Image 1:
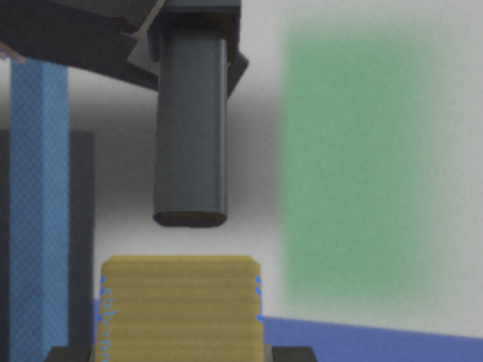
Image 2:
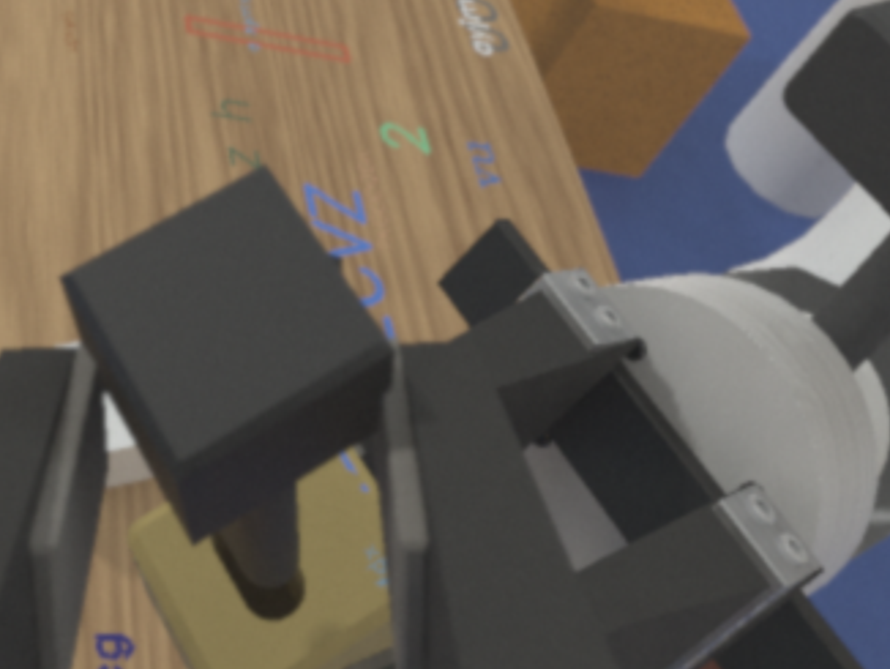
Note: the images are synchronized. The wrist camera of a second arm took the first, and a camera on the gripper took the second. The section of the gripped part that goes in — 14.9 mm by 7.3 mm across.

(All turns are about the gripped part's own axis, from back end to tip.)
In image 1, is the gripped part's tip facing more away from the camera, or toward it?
Toward
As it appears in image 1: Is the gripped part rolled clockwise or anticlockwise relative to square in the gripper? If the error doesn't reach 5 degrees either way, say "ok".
Clockwise
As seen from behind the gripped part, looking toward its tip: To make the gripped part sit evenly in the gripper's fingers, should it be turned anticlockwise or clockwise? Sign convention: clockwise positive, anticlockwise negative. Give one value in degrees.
31
